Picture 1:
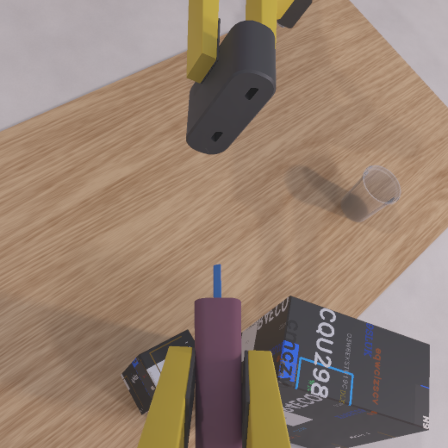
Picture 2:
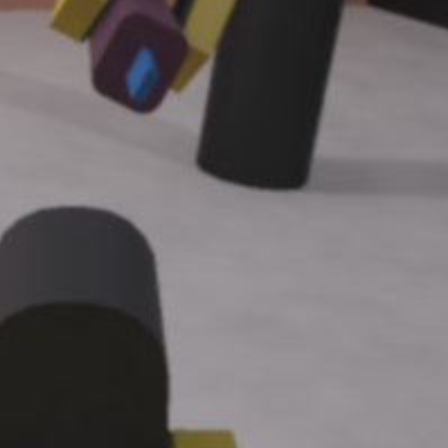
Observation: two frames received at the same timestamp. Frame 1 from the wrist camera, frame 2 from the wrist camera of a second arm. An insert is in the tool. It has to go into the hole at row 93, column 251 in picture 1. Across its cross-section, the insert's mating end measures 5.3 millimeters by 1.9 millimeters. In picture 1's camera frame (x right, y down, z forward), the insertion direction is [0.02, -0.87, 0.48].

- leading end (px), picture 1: x=217, y=268
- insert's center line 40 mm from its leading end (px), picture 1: x=218, y=430
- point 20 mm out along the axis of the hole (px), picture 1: x=250, y=142
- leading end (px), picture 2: x=146, y=85
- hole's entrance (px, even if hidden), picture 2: x=63, y=288
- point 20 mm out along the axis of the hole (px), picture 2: x=65, y=215
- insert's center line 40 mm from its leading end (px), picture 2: x=126, y=16
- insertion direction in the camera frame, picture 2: [-0.02, 0.31, -0.95]
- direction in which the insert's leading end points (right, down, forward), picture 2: [0.02, 0.33, -0.94]
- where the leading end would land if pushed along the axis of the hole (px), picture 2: x=173, y=274
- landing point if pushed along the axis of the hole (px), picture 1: x=224, y=77
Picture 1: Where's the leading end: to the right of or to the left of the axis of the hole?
left
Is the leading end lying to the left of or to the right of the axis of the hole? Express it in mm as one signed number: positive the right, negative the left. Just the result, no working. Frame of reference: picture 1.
-8.6
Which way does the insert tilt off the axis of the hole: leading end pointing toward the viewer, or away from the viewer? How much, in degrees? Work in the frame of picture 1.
0°
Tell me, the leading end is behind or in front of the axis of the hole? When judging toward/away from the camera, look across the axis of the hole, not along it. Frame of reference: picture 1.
in front
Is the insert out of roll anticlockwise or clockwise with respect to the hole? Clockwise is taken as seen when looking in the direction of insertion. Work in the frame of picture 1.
anticlockwise
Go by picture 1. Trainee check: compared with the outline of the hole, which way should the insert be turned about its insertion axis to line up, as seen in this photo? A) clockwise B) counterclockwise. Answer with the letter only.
A
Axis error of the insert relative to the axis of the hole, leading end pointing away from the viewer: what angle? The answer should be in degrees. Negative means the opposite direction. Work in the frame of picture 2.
+1
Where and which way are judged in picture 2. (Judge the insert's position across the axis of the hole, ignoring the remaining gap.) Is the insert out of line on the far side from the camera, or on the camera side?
On the camera side, 0.9 mm.
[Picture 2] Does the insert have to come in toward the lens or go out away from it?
out
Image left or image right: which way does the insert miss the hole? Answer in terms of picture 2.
Image right
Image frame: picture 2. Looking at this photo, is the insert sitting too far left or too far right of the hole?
It's sitting too far right.
